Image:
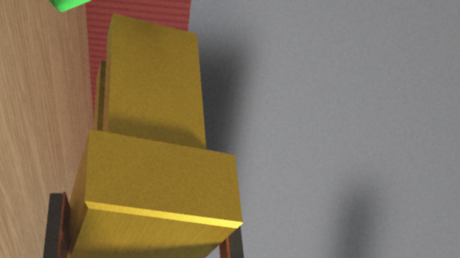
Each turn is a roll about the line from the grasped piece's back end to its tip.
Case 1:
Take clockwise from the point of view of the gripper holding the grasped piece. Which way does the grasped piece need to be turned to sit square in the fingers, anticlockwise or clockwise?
Anticlockwise

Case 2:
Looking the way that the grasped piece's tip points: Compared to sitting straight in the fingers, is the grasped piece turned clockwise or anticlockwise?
Clockwise

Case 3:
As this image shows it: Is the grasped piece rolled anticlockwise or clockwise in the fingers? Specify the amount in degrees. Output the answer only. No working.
16 degrees clockwise
